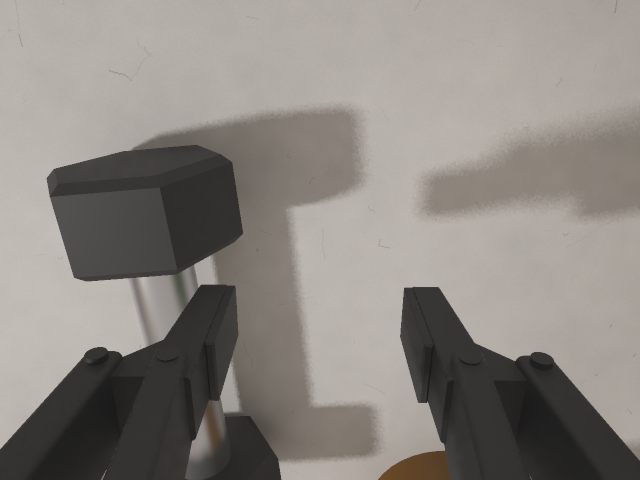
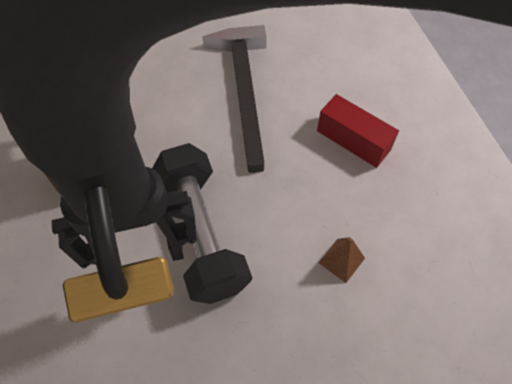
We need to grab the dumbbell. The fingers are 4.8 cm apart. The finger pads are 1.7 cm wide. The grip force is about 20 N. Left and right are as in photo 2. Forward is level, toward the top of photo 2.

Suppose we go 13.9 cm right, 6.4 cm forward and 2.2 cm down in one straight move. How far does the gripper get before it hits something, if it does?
All the way
